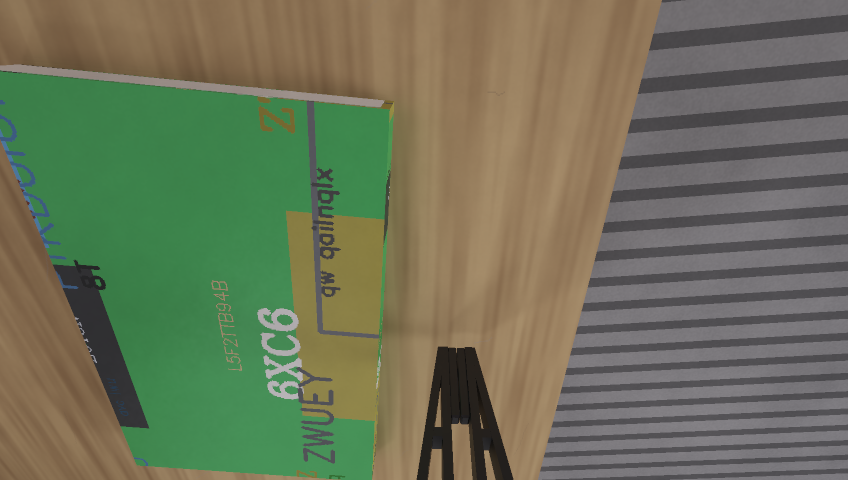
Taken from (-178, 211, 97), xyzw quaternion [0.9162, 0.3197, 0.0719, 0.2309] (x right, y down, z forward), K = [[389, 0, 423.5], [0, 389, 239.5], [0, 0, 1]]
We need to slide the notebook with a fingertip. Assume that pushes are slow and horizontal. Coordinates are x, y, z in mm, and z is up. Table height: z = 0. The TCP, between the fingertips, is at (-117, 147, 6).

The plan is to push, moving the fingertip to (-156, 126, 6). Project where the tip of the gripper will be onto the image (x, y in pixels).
(312, 332)

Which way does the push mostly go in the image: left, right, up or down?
left

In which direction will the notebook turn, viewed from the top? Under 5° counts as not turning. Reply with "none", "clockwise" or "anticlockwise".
none
